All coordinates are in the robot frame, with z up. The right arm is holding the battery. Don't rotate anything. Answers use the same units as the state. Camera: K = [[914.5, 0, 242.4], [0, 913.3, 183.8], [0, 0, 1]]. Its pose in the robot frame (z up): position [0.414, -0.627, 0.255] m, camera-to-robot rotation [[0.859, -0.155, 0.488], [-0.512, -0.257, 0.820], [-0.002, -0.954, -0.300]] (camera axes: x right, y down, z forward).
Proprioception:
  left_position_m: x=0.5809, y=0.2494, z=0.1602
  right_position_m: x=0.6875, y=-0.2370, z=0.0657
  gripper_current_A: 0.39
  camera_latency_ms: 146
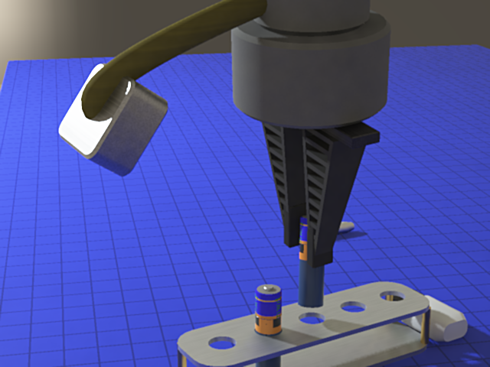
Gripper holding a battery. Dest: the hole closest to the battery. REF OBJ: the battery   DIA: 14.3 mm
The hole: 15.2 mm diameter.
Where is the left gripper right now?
x=0.5809, y=0.2494, z=0.1602
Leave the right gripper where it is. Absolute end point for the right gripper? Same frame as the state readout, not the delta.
x=0.6875, y=-0.2370, z=0.0657
